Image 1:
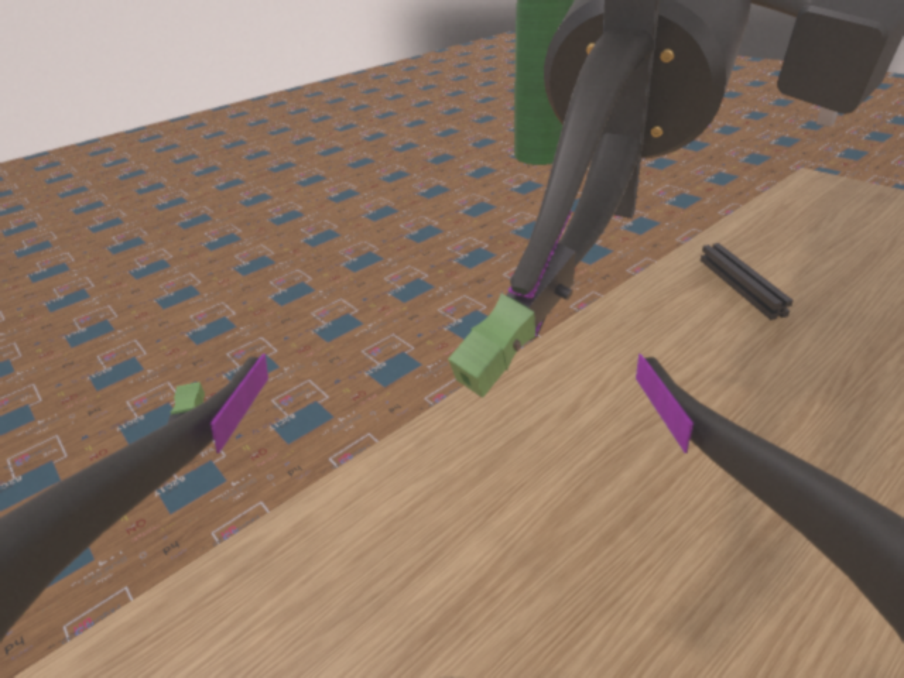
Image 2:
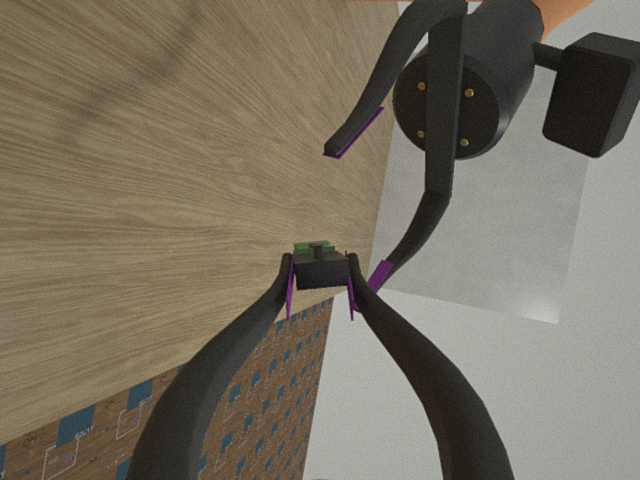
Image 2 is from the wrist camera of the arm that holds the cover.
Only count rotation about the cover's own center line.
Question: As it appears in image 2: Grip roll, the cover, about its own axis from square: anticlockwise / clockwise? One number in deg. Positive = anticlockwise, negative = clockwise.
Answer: 5
